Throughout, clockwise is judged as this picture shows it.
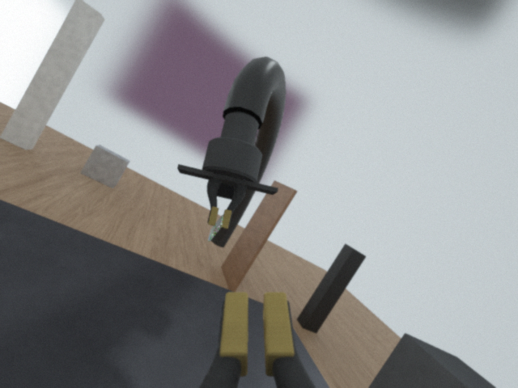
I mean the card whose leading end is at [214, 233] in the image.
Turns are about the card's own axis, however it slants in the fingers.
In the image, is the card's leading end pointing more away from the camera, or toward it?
toward

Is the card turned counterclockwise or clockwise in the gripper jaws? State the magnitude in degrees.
23 deg clockwise
